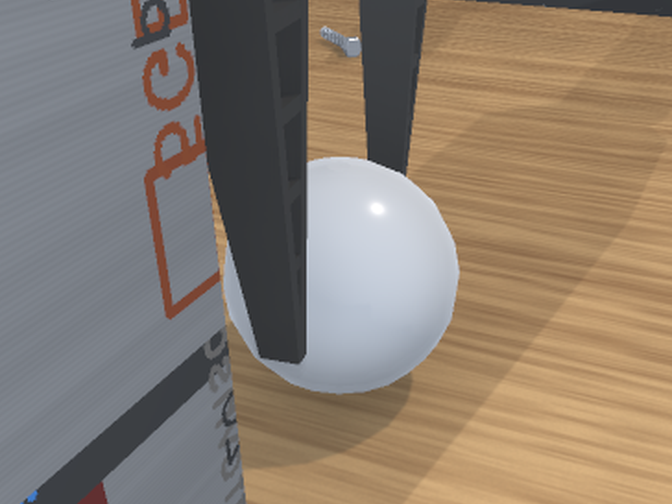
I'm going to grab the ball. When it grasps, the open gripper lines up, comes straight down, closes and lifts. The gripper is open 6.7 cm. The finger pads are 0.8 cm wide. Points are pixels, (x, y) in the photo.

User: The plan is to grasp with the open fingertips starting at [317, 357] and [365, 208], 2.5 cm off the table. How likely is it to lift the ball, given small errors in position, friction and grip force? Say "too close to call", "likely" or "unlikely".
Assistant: likely
